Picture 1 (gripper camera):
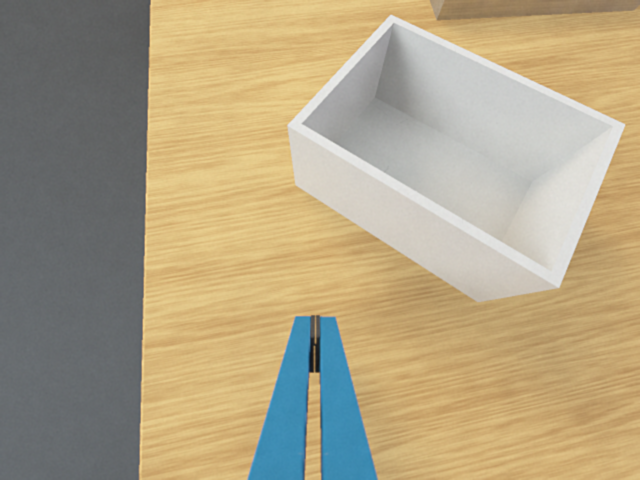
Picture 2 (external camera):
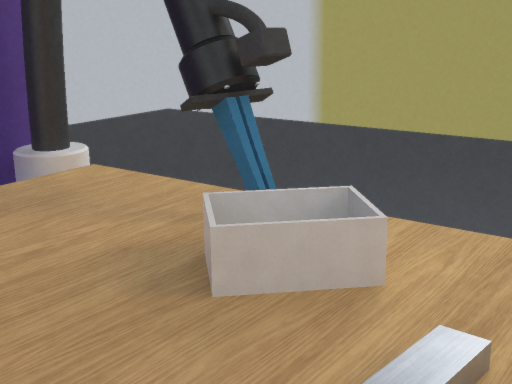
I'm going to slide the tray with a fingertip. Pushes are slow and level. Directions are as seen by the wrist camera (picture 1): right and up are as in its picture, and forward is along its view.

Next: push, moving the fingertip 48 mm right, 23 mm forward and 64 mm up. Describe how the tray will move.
It slides along with almost no turn.

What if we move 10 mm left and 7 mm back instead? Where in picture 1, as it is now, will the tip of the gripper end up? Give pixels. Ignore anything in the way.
[289, 336]
